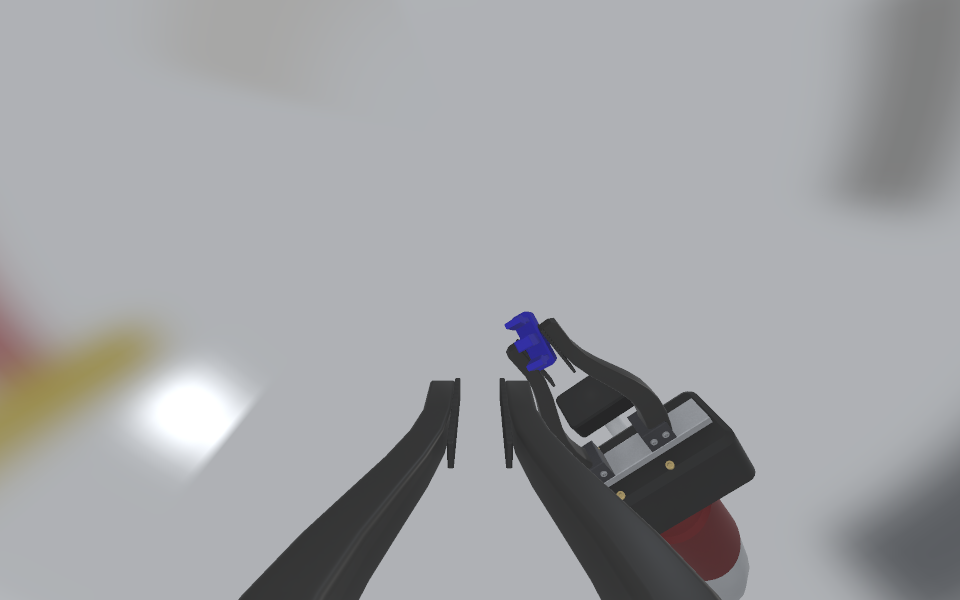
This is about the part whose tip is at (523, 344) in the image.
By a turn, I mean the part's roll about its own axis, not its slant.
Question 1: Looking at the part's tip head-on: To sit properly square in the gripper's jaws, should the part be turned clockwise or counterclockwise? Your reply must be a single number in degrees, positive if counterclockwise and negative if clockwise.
8
